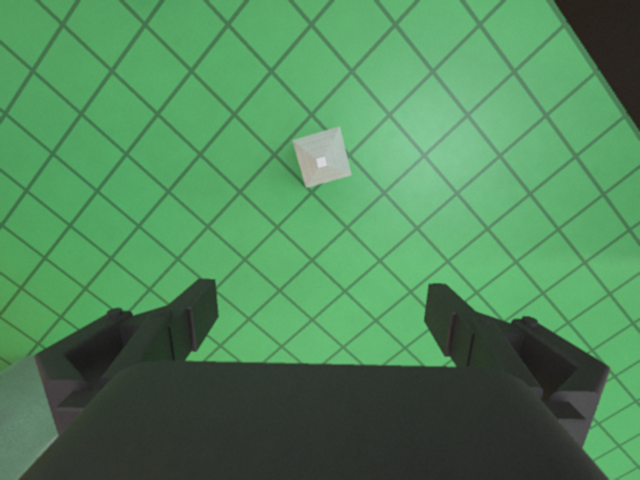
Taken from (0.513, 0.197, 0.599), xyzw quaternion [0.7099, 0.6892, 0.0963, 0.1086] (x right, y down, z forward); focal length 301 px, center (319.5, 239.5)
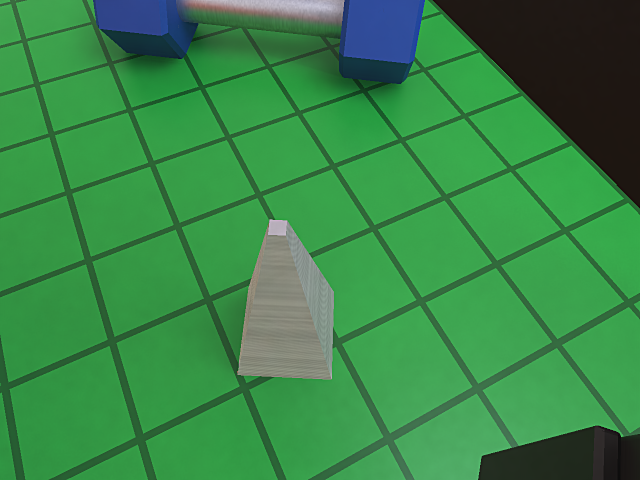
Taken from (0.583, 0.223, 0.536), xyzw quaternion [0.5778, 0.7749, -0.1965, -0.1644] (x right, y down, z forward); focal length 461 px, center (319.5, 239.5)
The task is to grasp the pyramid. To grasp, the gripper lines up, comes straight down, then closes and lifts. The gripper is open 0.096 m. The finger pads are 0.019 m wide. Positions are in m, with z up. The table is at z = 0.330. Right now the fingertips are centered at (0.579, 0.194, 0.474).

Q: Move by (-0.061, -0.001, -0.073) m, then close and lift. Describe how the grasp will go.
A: It's held firmly, and lifts cleanly.

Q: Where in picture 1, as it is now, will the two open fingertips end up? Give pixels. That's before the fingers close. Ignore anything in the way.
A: (241, 157) and (392, 159)

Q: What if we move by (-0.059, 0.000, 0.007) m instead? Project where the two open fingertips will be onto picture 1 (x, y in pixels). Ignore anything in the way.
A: (191, 167) and (442, 171)

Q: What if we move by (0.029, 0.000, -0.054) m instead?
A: (250, 299) and (396, 302)

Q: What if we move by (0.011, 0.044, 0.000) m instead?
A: (314, 318) and (519, 322)

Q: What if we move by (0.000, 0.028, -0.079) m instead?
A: (294, 245) and (429, 247)
